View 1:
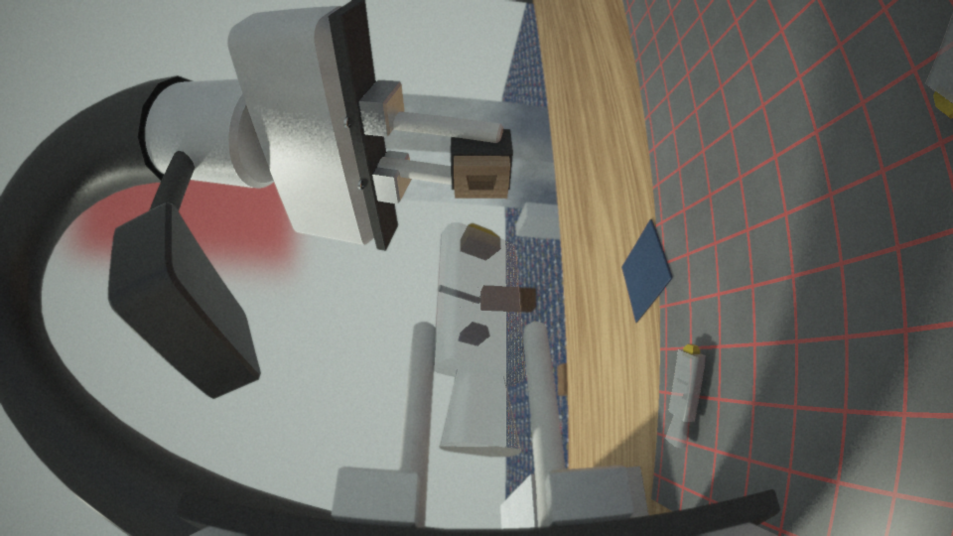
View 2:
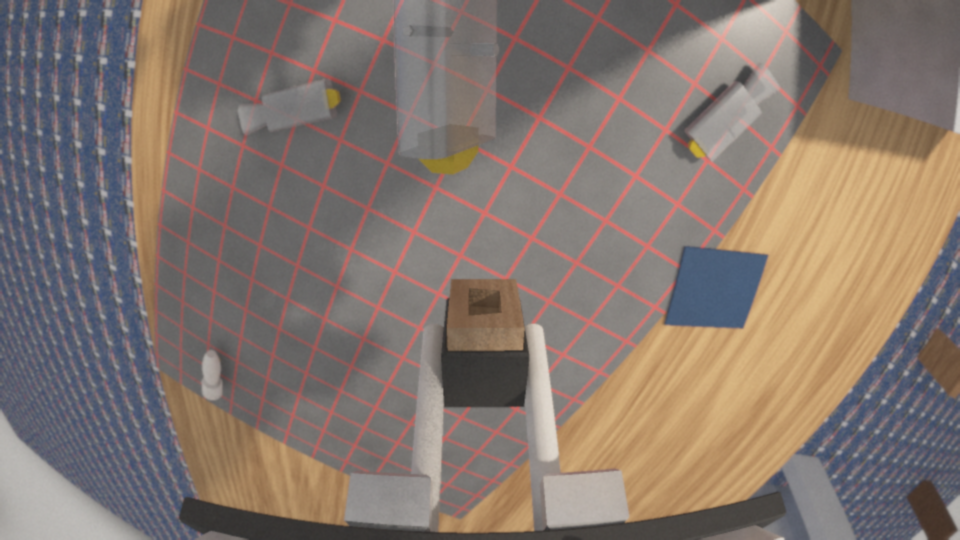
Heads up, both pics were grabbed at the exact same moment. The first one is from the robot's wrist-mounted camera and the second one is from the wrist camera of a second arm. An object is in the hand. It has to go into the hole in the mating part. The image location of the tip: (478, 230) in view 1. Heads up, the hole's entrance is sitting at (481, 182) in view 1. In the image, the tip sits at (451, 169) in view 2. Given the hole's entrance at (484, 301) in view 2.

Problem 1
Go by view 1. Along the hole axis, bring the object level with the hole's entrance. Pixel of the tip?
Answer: (477, 168)
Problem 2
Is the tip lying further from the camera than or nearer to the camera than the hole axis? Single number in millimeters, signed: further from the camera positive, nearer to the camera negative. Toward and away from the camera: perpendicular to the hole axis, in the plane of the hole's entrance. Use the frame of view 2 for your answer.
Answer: -1.5
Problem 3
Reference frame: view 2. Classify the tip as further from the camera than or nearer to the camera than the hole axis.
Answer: Nearer
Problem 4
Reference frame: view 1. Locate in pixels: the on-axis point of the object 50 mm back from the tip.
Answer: (480, 373)
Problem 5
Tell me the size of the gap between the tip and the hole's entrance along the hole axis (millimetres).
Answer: 32.1 mm
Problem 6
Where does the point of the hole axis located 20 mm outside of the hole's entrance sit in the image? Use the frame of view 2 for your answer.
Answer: (485, 222)
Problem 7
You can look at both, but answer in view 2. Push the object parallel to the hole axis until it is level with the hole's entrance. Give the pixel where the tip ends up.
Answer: (454, 304)
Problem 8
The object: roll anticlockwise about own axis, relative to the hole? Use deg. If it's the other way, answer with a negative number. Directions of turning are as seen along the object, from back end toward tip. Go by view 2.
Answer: -29
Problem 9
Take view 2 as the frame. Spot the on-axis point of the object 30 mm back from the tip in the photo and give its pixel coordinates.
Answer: (449, 19)
